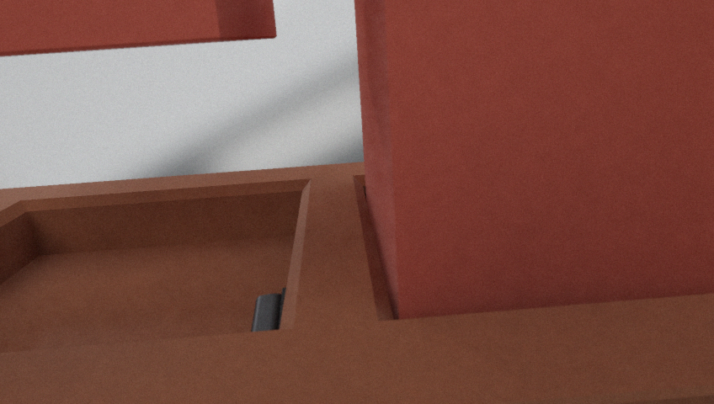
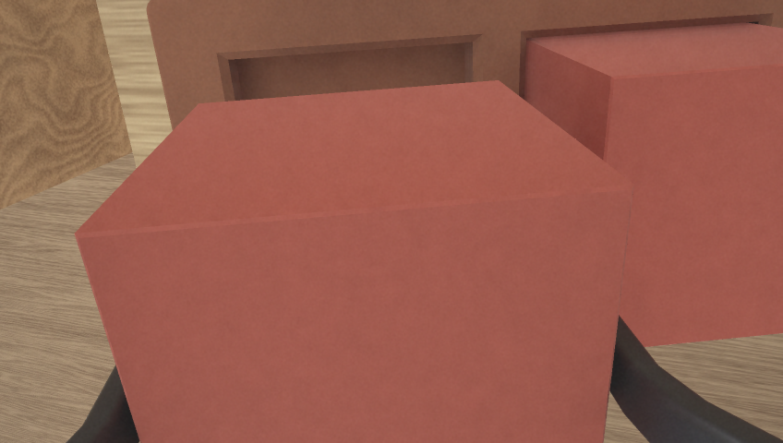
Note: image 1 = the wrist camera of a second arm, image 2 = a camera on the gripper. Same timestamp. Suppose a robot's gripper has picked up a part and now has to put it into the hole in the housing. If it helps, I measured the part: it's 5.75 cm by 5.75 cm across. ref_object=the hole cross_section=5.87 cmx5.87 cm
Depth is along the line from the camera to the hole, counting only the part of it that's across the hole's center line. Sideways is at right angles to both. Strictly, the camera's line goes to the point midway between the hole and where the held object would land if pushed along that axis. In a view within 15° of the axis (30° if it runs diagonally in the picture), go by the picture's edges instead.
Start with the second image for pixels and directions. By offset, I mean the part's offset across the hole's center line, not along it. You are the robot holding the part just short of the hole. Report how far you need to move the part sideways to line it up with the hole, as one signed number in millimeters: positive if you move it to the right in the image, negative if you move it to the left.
+1.1 mm
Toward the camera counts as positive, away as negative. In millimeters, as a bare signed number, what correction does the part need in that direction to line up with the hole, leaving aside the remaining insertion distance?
2.4
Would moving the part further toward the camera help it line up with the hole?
Yes
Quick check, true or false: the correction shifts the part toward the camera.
True
